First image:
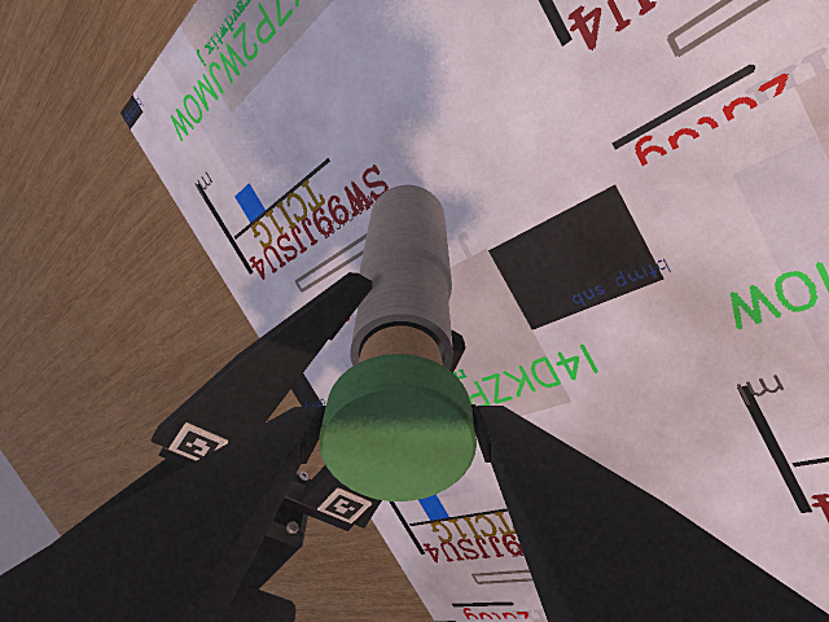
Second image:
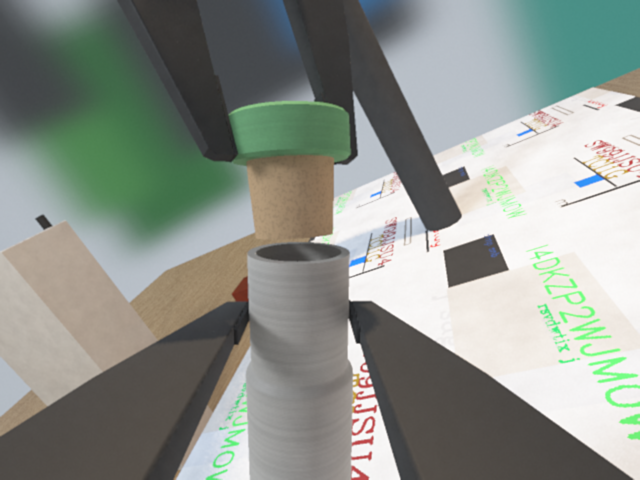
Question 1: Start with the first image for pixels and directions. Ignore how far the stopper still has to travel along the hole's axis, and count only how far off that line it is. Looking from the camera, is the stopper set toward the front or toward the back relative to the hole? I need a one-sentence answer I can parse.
It is set toward the front.

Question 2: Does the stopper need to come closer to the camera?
No.

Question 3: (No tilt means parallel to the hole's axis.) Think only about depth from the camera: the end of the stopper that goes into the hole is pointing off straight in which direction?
Away from the camera
